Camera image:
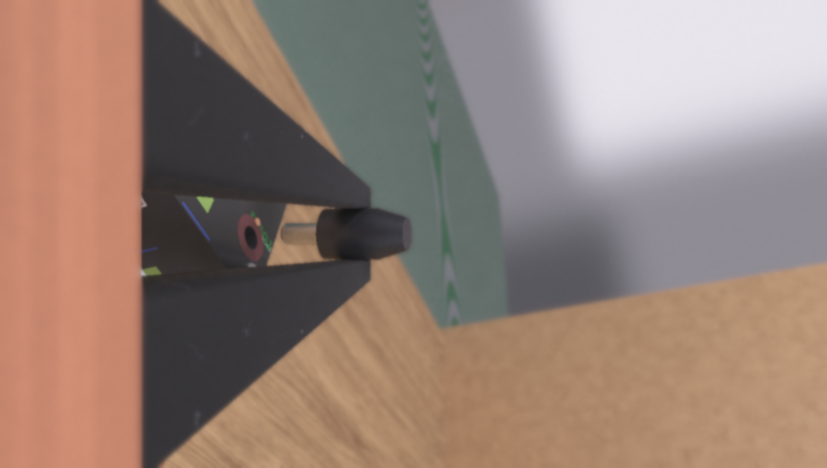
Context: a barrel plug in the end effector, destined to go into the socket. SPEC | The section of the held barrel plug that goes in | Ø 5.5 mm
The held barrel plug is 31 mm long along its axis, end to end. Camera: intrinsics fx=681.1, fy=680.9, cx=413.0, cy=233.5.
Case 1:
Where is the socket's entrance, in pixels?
(250, 237)
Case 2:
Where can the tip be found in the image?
(283, 233)
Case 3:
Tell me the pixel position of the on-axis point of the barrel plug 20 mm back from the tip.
(361, 233)
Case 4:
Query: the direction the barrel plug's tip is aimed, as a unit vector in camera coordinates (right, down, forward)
[-0.96, 0.00, 0.27]
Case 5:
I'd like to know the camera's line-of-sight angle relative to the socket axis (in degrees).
61
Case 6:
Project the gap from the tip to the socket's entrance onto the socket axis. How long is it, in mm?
8.6 mm
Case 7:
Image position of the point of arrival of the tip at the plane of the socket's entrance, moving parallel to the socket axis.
(252, 241)
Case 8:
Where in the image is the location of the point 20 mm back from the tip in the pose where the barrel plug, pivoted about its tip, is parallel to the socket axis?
(359, 216)
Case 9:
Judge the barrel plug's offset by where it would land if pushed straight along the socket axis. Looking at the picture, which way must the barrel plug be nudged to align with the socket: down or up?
Up
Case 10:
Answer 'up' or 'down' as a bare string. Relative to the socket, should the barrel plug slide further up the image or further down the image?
up
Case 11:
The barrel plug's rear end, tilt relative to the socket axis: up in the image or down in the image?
Down
